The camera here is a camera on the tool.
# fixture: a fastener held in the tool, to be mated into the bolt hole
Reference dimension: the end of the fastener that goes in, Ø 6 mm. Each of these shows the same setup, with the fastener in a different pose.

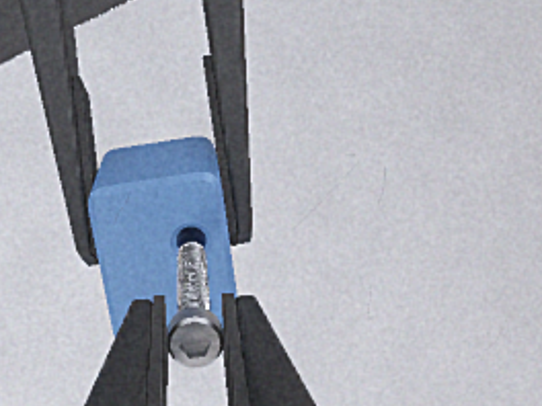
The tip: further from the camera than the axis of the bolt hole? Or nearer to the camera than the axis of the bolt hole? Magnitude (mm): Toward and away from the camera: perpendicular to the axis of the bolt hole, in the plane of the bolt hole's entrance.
0 mm
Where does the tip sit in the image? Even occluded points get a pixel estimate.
(191, 255)

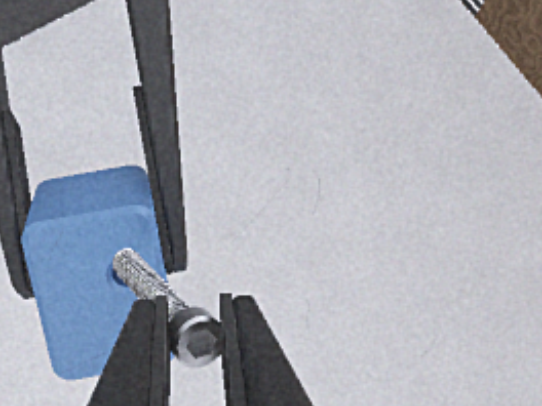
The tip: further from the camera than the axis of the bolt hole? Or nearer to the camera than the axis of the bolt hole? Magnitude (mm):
6 mm nearer
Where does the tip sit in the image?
(125, 261)

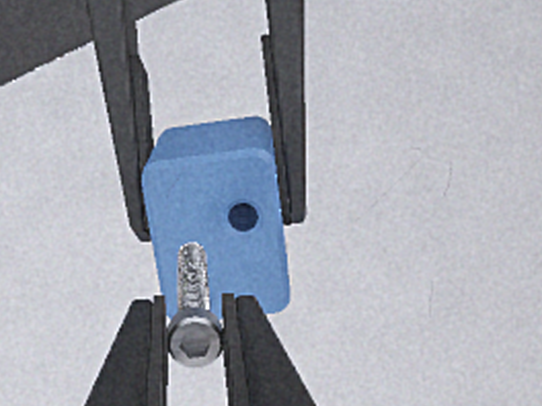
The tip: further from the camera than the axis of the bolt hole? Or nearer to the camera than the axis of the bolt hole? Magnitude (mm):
6 mm further
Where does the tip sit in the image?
(191, 255)
